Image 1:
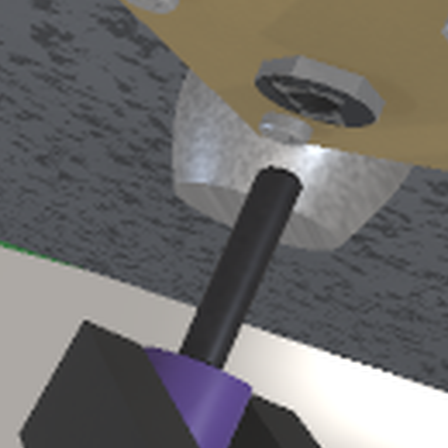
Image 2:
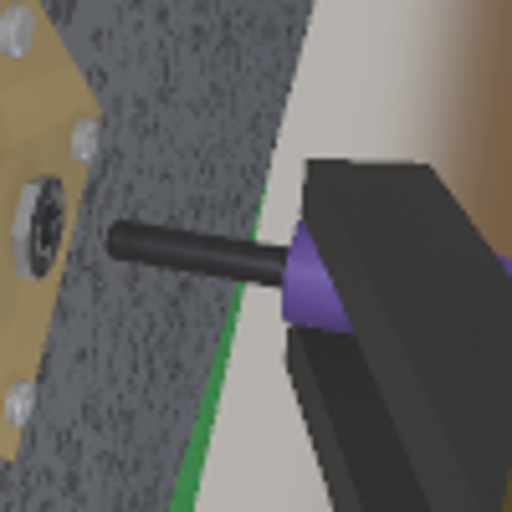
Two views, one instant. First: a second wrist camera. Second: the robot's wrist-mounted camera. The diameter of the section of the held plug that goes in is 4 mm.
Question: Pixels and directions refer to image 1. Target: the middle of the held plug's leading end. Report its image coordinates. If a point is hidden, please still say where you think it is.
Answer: x=283, y=172
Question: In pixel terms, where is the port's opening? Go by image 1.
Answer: x=314, y=101
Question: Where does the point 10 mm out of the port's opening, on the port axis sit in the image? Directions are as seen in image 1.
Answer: x=266, y=210
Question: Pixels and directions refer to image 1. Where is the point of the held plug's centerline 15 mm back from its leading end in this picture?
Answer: x=211, y=335
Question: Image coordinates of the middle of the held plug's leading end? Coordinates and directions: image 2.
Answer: x=110, y=238
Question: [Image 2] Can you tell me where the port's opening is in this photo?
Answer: x=46, y=227
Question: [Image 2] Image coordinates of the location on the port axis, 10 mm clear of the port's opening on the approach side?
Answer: x=144, y=243
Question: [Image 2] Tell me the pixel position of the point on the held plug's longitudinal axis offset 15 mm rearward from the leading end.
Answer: x=262, y=264
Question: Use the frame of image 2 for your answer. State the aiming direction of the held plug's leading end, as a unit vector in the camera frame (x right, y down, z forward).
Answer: [-0.92, -0.18, 0.36]
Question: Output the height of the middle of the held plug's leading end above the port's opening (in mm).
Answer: 7
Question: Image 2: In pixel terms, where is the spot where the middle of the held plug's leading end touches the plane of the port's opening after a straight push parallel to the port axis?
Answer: x=46, y=227
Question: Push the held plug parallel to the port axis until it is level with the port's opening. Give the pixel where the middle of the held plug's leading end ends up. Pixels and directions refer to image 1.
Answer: x=314, y=101
